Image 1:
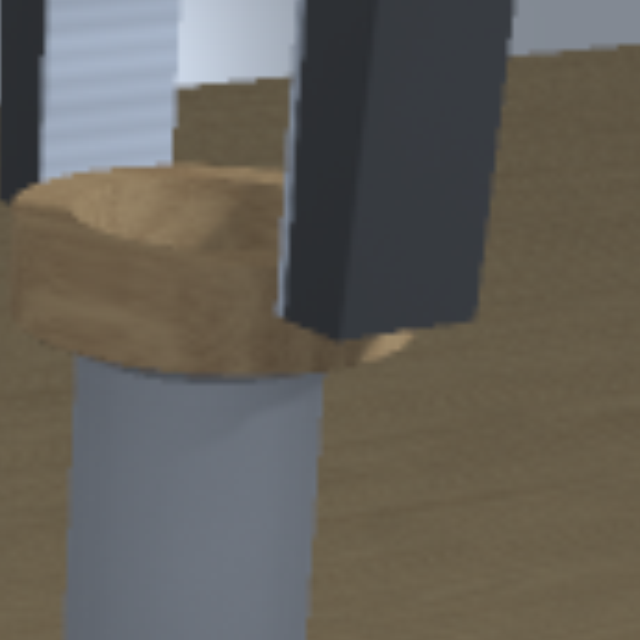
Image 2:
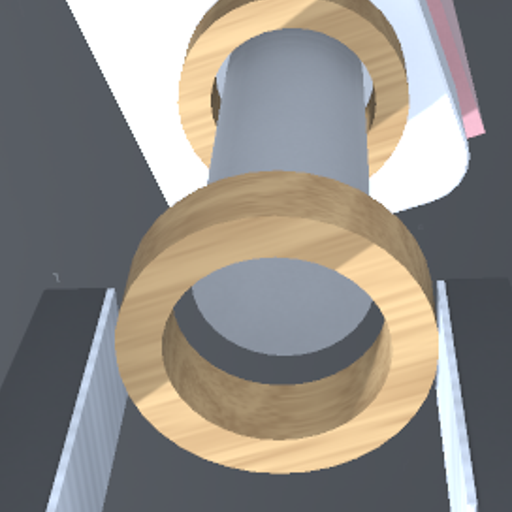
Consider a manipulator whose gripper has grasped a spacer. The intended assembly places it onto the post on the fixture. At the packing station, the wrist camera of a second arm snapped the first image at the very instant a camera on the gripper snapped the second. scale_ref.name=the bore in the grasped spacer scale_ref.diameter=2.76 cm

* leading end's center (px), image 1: [209, 317]
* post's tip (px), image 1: [200, 346]
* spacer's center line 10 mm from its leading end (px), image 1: [215, 216]
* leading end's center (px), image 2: [280, 300]
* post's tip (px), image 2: [283, 282]
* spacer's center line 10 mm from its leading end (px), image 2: [277, 350]
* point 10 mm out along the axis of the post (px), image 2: [280, 331]
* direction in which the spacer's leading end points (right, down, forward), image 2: [0.00, -0.48, 0.88]
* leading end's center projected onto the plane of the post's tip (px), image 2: [281, 287]
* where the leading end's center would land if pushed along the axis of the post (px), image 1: [207, 346]
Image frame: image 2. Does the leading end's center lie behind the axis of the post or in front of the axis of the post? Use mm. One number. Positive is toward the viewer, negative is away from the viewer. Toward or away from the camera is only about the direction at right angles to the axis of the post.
-0.7
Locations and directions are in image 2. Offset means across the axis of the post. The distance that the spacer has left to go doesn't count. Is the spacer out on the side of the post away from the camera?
Yes
